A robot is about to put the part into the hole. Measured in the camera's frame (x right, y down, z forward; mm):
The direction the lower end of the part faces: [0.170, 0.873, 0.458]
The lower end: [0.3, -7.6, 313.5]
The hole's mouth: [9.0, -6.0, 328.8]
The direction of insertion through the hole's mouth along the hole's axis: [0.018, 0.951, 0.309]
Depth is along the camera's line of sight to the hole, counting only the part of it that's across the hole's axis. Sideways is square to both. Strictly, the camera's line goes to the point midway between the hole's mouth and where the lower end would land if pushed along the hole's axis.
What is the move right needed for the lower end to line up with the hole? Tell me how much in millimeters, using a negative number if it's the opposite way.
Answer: 8.4
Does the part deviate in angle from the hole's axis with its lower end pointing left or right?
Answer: right
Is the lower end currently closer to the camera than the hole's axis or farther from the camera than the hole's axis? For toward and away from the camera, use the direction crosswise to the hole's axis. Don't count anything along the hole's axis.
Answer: closer
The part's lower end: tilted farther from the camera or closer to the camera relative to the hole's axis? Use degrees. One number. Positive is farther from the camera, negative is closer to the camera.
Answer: 9.7
